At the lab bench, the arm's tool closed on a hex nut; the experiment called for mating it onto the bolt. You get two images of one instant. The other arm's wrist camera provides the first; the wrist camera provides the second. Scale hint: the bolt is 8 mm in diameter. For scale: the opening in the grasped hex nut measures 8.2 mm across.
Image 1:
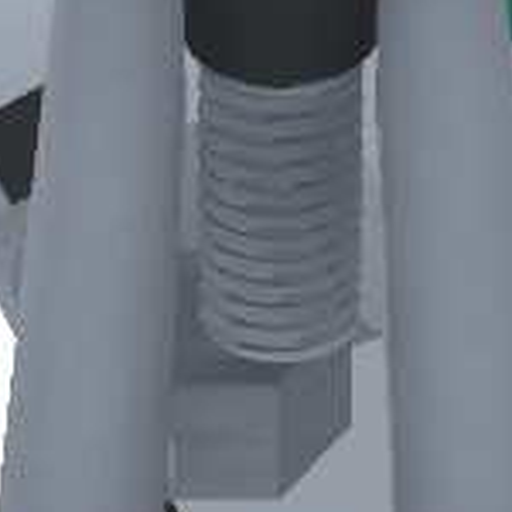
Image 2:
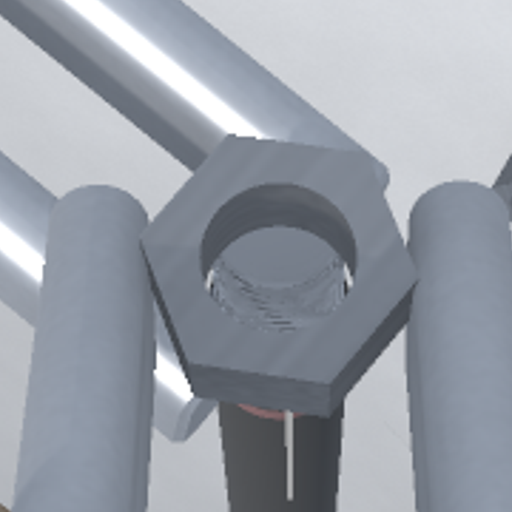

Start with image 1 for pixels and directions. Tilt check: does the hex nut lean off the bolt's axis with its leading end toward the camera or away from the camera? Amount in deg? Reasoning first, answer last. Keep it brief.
Leading end at (205, 314)
10 mm back along its center line: (208, 475)
If it were straight, that would be at (207, 474)
The difference has a component of 0.8 px toward the camera
At about 11.59 px/mm, that's 0.8 / 11.59 = 0.1 mm
Its back end leans asin(0.1 / 10) = 1° that way, so its leading end points away from the camera
Answer: 1° away
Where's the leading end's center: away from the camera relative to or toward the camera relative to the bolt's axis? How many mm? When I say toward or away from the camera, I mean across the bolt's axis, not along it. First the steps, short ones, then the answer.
Image 1: leading end at (205, 314), bolt at (280, 320)
Image 2: leading end at (279, 297), bolt at (277, 221)
Let g be the gap along the axis, d the offset away from image 1's camera, and s the offset to the right in image 1
s ≈ -3.7 mm
In image 1 it looks -0.3 mm out along the axis: 0.83 g - 0.56 d - 0.01 s = -0.3
In image 2 it looks 0.0 mm across the axis (right is positive): 0.75 d + 0.66 s = 0.0
Solving: g = 1.8 mm, d = 3.3 mm
Answer: 3.3 mm away
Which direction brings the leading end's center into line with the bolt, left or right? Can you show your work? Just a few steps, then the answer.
Leading end at (205, 314), bolt at (280, 320)
Gap along the axis ≈ 1.8 mm
Pushed straight on, it lands at (204, 284)
Its miss has a component of 75.4 px left
Scale that way ≈ 20.17 px/mm
Offset = 75.4 / 20.17 = 3.7 mm
Answer: right
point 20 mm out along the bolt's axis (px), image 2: (275, 85)
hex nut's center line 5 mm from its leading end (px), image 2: (278, 267)
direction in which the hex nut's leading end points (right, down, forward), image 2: [0.02, 0.29, 0.96]
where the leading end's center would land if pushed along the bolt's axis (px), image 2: (279, 306)
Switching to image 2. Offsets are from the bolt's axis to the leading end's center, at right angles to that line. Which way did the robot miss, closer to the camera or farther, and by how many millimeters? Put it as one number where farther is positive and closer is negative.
-5.0 mm
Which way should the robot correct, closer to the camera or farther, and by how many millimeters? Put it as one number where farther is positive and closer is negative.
+5.0 mm
